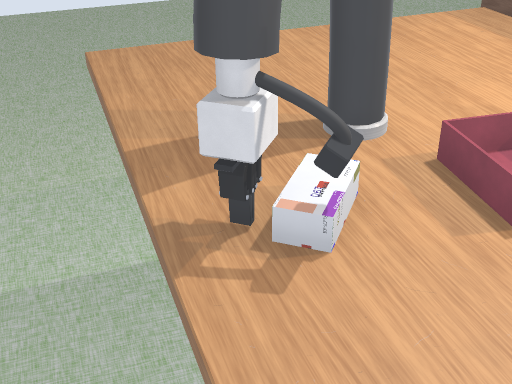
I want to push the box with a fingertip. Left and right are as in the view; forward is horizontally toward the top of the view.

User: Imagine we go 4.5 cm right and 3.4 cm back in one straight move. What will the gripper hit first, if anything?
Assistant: The box
